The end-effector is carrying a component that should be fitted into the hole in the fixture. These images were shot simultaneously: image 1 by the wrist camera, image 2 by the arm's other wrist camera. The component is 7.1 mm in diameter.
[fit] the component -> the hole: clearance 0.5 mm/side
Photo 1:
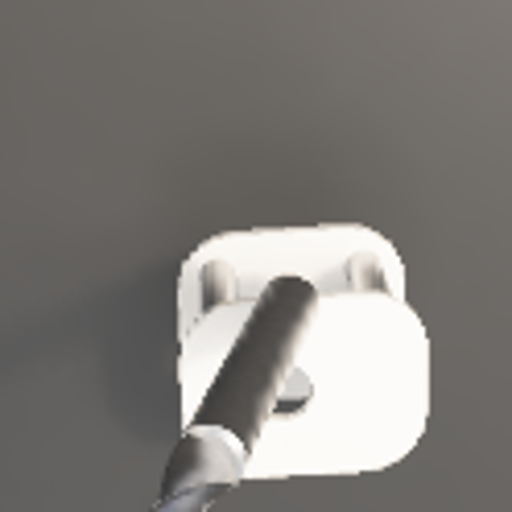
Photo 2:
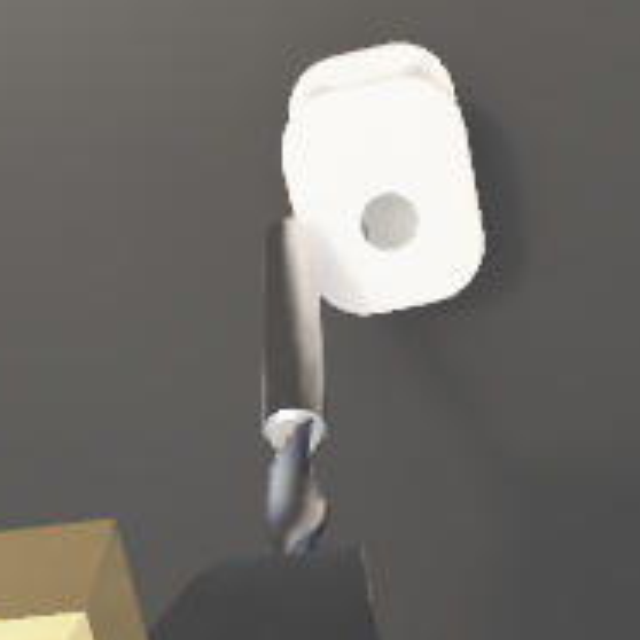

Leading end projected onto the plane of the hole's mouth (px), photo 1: (290, 292)
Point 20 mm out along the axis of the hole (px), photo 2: (393, 272)
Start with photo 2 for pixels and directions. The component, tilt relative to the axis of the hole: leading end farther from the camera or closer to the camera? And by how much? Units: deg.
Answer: Closer, 15°
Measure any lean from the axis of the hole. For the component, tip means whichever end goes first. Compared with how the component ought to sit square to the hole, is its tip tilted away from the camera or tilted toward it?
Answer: Toward it
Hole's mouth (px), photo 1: (280, 392)
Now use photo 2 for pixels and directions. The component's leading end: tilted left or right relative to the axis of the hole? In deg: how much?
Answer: Left, 3°
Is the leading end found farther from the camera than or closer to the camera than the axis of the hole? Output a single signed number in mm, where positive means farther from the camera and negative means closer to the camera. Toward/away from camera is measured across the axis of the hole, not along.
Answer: 1.9
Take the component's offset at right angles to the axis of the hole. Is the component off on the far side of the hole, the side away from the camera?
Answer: Yes
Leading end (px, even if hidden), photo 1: (291, 300)
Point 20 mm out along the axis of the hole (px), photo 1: (292, 472)
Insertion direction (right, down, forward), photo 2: [-0.01, -0.53, 0.85]
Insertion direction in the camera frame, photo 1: [-0.01, -0.53, 0.85]
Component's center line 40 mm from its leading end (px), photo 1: (209, 460)
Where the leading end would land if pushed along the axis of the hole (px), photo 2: (291, 233)
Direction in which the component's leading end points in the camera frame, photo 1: [0.26, -0.51, 0.82]
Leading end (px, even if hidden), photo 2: (290, 238)
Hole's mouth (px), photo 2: (389, 223)
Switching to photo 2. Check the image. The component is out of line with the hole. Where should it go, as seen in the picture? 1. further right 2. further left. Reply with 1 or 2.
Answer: 1
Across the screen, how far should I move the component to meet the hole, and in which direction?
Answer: 13.2 mm to the right
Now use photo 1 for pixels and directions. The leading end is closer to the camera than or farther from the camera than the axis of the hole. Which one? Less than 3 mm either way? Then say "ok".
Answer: Closer
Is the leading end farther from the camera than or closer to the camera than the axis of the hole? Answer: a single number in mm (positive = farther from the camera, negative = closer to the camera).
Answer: -13.0
